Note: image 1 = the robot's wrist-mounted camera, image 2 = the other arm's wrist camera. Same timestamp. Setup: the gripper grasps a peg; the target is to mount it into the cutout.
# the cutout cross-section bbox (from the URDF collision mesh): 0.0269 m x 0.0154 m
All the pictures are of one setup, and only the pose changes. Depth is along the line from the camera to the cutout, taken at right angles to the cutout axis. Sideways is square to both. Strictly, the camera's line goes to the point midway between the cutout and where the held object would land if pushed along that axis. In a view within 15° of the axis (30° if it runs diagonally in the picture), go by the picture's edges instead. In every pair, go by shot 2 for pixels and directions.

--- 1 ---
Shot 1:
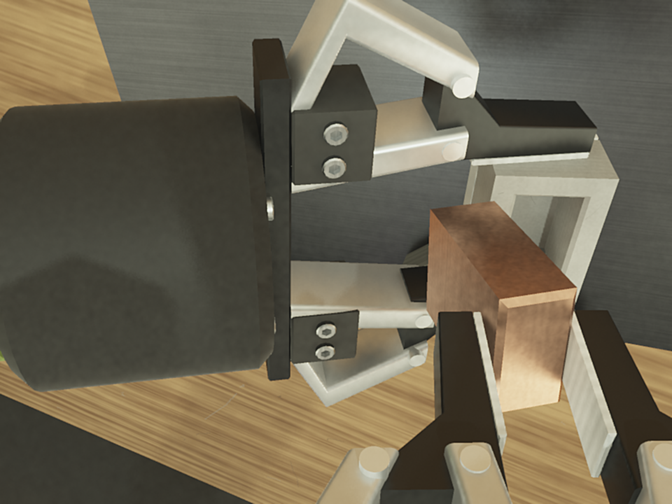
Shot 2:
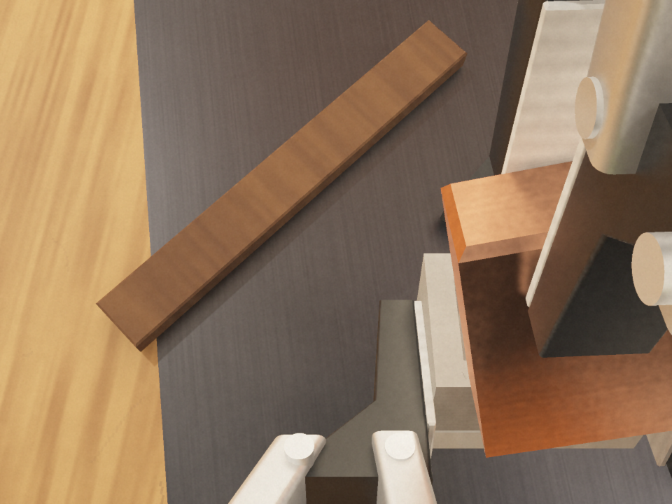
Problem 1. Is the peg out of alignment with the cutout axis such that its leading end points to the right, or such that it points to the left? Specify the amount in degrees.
right, 16°
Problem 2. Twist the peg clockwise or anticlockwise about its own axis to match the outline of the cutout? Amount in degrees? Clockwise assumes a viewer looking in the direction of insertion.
clockwise, 3°

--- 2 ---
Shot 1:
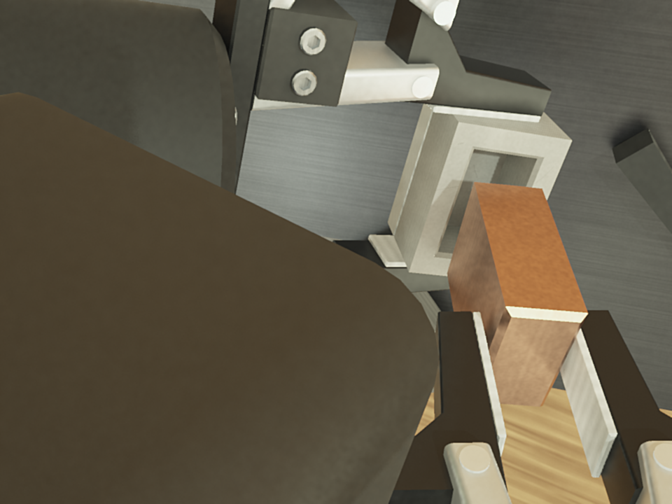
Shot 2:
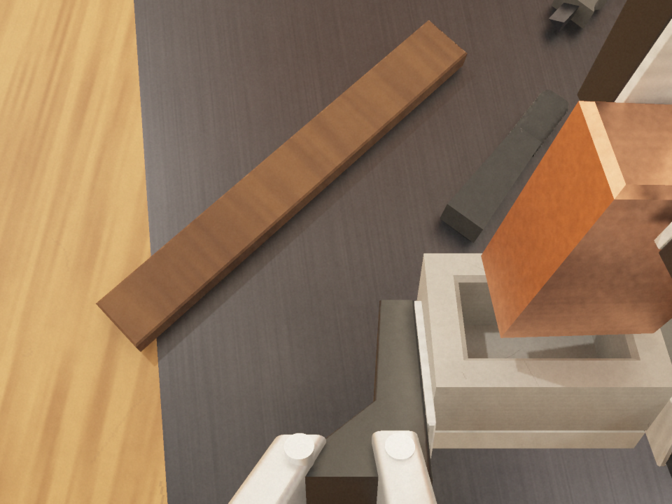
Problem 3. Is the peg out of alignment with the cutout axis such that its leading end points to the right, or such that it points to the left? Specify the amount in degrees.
left, 11°
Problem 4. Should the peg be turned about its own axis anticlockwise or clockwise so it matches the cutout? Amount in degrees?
clockwise, 7°

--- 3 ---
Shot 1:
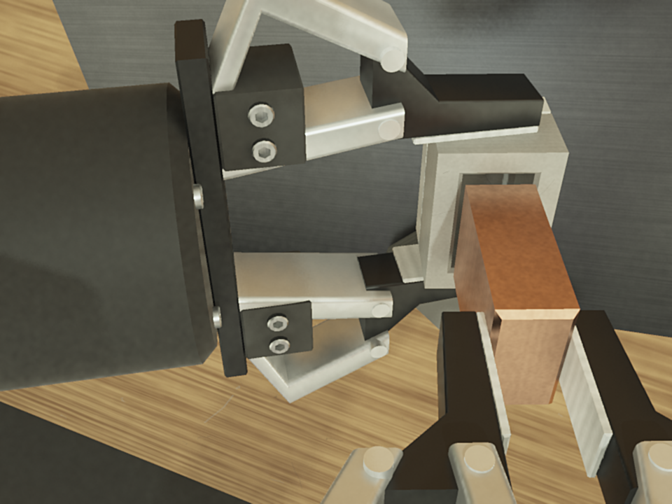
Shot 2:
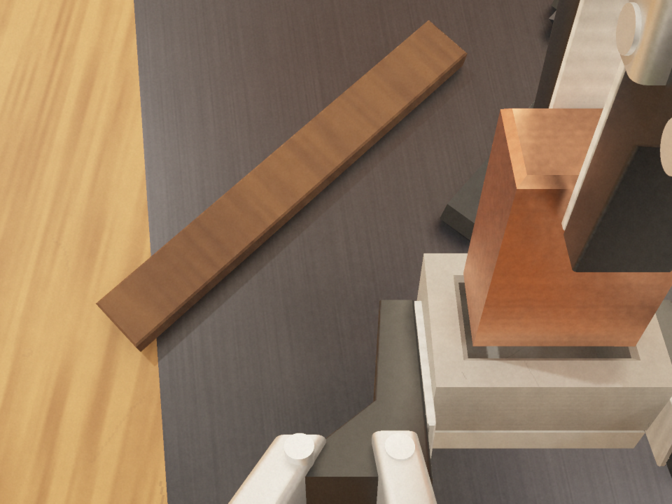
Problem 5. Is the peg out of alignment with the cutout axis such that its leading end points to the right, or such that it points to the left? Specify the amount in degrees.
0°
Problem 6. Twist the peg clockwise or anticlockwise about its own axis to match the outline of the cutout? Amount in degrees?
0°

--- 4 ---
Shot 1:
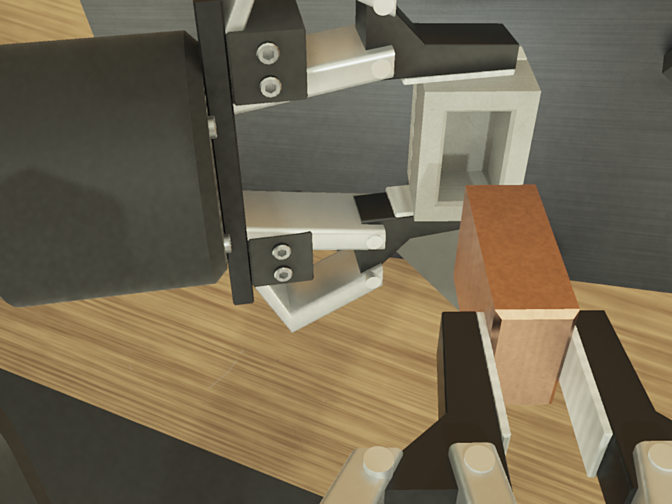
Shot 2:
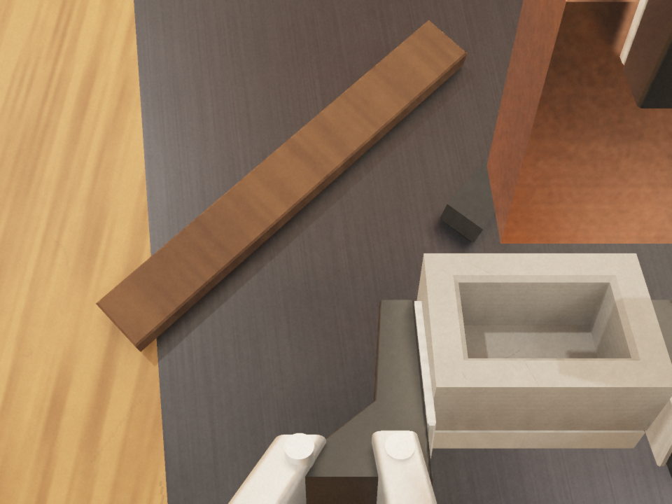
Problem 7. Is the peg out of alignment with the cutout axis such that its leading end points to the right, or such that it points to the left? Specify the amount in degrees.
0°
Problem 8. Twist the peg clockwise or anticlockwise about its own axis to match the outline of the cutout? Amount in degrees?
0°
